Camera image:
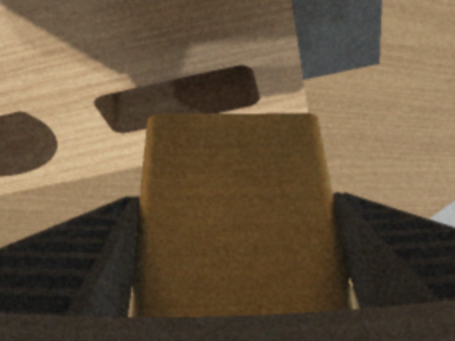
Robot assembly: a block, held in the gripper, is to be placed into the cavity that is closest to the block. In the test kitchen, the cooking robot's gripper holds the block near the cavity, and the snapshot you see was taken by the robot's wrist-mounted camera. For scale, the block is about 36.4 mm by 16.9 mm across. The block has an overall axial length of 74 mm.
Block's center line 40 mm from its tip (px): (241, 298)
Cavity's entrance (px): (178, 101)
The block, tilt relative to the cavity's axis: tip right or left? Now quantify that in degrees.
Right, 6 degrees
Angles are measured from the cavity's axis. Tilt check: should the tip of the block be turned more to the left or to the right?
left
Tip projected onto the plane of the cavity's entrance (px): (224, 83)
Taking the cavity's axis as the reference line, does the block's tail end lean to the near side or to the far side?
Near side
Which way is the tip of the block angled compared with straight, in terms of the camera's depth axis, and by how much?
Away from the camera, 17°
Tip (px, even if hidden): (232, 140)
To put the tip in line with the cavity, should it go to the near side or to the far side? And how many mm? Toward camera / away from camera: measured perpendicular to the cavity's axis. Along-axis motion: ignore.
Far side, 4.8 mm
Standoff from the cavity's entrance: 14.9 mm
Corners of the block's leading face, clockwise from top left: (150, 114), (315, 113), (309, 163), (155, 165)
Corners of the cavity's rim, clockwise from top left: (89, 98), (250, 62), (262, 104), (115, 135)
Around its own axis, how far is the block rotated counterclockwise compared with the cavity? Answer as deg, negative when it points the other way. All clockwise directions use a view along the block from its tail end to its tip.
-12
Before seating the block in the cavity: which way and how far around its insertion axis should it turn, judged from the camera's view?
counterclockwise 12°
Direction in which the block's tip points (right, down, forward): [-0.15, -0.64, 0.75]
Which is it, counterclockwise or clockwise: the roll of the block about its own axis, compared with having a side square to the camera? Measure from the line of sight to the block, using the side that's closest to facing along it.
Clockwise
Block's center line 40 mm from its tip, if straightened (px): (265, 320)
